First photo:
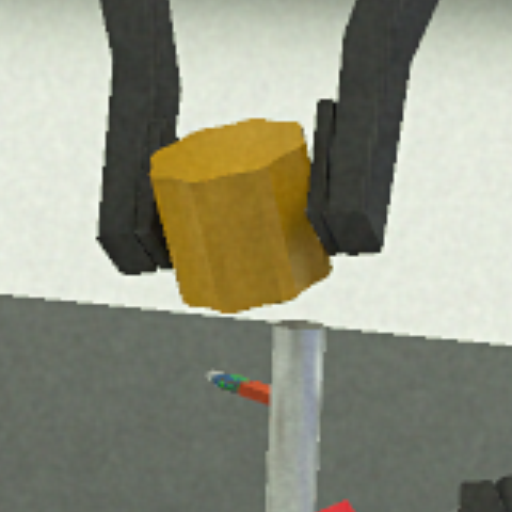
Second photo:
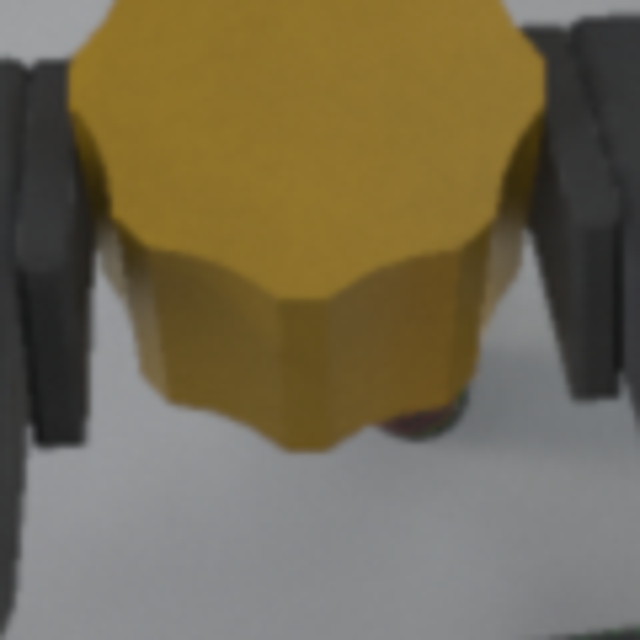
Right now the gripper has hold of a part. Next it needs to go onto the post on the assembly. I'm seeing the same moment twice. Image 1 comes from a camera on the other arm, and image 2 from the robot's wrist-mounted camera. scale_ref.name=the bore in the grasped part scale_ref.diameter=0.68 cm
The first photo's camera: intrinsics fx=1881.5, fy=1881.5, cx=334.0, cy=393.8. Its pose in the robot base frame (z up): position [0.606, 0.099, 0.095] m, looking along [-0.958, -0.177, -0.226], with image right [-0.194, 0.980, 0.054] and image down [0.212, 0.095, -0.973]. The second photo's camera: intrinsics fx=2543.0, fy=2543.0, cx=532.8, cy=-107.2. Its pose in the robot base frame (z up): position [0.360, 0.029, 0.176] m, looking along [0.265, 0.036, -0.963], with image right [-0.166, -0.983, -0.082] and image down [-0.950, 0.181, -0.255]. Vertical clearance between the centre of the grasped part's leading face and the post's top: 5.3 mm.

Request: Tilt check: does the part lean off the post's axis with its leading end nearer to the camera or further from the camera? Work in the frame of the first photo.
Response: further

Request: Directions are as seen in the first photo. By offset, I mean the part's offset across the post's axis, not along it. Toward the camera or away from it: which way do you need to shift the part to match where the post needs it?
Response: Toward

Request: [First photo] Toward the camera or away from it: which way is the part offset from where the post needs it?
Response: Away

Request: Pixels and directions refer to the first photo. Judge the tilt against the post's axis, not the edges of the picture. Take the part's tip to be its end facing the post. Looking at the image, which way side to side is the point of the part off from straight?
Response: Right

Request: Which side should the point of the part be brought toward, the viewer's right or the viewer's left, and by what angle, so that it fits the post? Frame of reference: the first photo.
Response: The viewer's left, 14°

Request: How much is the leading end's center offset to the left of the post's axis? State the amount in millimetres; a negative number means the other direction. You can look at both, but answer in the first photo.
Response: 5.6

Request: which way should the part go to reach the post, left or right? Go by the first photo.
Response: right
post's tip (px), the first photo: [299, 324]
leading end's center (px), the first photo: [257, 278]
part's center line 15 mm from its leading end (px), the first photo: [231, 168]
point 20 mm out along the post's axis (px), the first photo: [307, 165]
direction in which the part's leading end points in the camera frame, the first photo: [0.19, 0.87, 0.45]
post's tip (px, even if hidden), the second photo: [213, 278]
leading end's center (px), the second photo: [312, 254]
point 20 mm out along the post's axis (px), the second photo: [118, 227]
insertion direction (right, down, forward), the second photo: [0.08, 0.25, 0.96]
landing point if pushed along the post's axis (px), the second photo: [329, 267]
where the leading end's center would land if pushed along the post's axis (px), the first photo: [255, 320]
